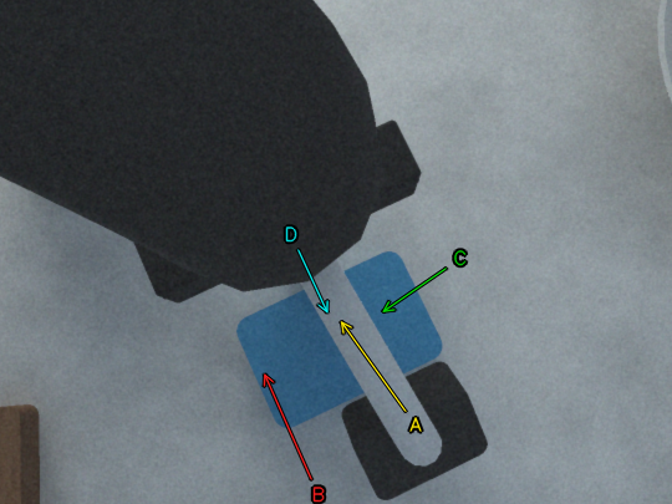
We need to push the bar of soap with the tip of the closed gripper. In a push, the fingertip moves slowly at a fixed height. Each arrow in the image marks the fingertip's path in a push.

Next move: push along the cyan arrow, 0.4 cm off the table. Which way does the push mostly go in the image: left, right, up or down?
down

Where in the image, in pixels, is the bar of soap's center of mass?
(339, 339)

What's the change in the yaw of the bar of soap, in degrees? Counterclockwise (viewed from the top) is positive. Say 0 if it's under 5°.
0
